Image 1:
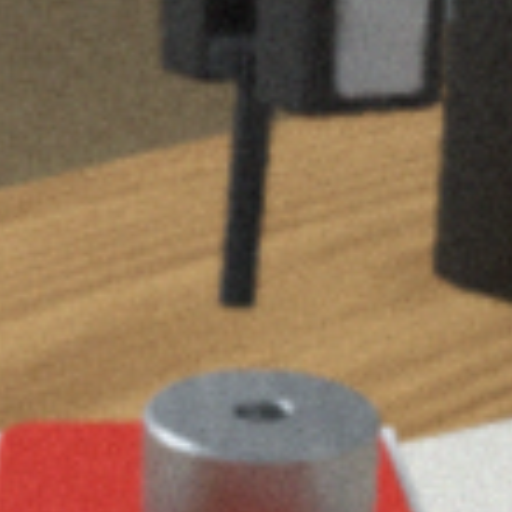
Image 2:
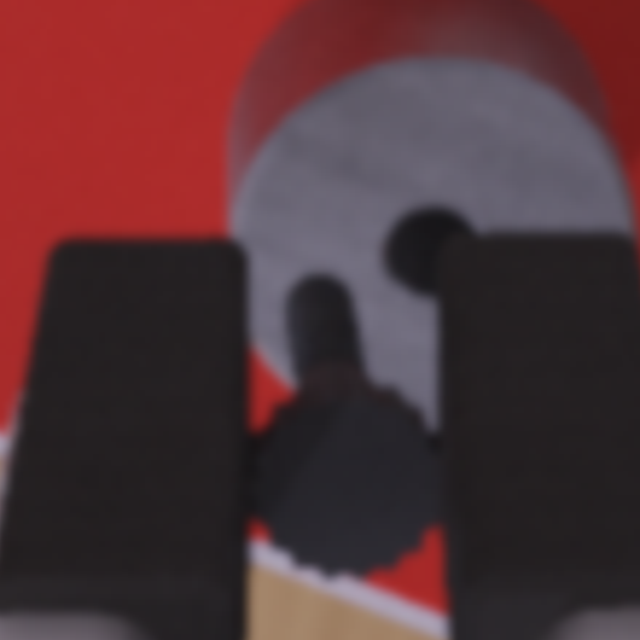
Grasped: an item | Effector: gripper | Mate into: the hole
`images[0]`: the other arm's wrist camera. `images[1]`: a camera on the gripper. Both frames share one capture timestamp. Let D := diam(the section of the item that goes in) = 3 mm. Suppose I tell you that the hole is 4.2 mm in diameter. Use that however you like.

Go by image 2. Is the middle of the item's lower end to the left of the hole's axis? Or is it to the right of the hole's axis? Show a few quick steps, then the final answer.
Tip at [319, 305], hole at [434, 255]
Gap along the axis ≈ 6.6 mm
Pushed straight in, it lands at [314, 245]
Its miss has a component of 117.7 px left
Scale that way ≈ 23.4 px/mm
Offset = 117.7 / 23.4 = 5.0 mm
Answer: left
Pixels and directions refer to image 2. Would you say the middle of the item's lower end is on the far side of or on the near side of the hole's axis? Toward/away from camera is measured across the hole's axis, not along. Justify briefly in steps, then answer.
Image 2: tip at [319, 305], hole at [434, 255]
Image 1: tip at [236, 303], hole at [262, 409]
Let g be the gap along the axis, d the offset away from image 2's camera, and s the offset to the right in image 2
s ≈ -5.0 mm
In image 2 it looks 1.4 mm out along the axis: 0.37 g + 0.93 d + 0.04 s = 1.4
In image 1 it looks 7.9 mm out along the axis: 0.93 g - 0.23 d - 0.3 s = 7.9
Solving: g = 6.7 mm, d = -0.9 mm
Answer: near side
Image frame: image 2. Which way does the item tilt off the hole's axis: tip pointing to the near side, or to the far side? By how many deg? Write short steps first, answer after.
Tip at [319, 305]
10 mm back along its center line: [332, 392]
If it were straight, that would be at [326, 404]
The difference has a component of 11.1 px to the near side
At about 23.85 px/mm, that's 11.1 / 23.85 = 0.5 mm
Its rear end leans asin(0.5 / 10) = 3° that way, so its tip points to the far side
Answer: 3 degrees to the far side
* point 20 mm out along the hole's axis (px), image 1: [271, 146]
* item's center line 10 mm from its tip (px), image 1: [248, 175]
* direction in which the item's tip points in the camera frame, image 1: [-0.09, 0.88, 0.47]
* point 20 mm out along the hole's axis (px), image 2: [463, 451]
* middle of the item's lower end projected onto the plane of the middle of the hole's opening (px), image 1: [234, 385]
